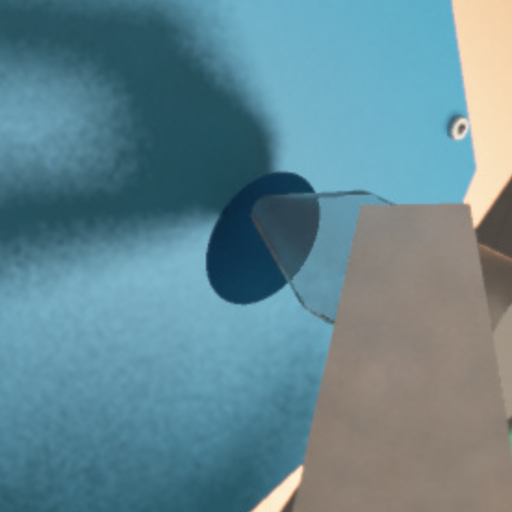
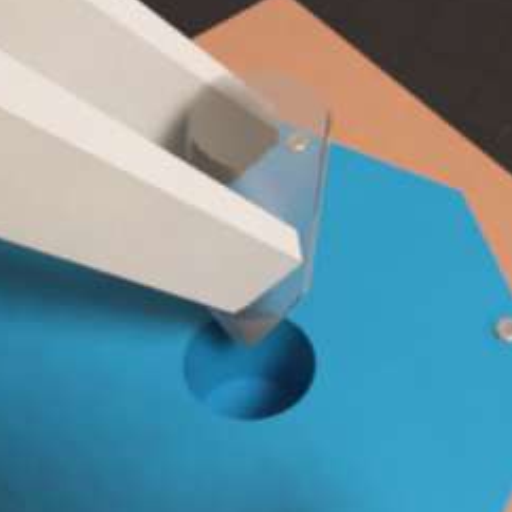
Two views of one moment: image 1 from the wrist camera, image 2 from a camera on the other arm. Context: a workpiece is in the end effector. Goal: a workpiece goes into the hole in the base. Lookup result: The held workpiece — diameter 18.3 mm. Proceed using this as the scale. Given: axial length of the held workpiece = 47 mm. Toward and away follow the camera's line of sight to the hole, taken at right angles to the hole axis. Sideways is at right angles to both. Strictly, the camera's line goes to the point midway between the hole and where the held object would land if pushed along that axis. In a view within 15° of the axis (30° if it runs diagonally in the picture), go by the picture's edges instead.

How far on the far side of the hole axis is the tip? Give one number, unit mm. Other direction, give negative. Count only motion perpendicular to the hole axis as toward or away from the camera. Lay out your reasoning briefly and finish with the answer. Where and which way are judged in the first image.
The first image: tip at [263, 210], hole at [265, 238]
The second image: tip at [246, 335], hole at [249, 363]
Let g be the gap along the axis, d the offset away from the first image's camera, and s the offset downward in the first image
s ≈ -3.4 mm
In the first image it looks -2.6 mm out along the axis: 0.74 g + 0.67 d + 0.01 s = -2.6
In the second image it looks 4.6 mm out along the axis: 0.56 g - 0.61 d - 0.56 s = 4.6
Solving: g = 0.3 mm, d = -4.2 mm
Final answer: -4.2
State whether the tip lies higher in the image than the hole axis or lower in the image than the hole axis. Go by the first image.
higher
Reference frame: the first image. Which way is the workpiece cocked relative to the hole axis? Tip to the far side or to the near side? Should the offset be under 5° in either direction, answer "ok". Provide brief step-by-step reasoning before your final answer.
Tip at [263, 210]
30 mm back along its center line: [416, 292]
If it were straight, that would be at [407, 300]
The difference has a component of 4.5 px to the far side
At about 4.35 px/mm, that's 4.5 / 4.35 = 1.0 mm
Its back end leans asin(1.0 / 30) = 2° that way, so its tip points to the near side
Final answer: ok
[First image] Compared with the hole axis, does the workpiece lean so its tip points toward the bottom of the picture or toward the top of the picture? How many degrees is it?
3° down
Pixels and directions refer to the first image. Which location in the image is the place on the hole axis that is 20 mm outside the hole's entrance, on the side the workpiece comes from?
[355, 297]
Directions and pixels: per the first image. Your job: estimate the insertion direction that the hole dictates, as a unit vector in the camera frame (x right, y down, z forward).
[-0.69, -0.31, 0.66]
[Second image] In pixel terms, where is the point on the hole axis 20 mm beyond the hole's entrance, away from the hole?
[246, 287]
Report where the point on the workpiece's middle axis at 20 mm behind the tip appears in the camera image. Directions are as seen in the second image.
[251, 256]
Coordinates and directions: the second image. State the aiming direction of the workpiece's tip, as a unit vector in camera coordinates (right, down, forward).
[-0.03, 0.49, 0.87]
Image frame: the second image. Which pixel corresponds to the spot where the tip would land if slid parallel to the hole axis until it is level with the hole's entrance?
[246, 336]
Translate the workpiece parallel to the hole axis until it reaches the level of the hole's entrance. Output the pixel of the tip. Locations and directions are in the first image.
[262, 209]
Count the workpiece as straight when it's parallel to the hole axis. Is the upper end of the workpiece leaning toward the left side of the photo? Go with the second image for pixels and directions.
No
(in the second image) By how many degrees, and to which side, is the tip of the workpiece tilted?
3° to the left
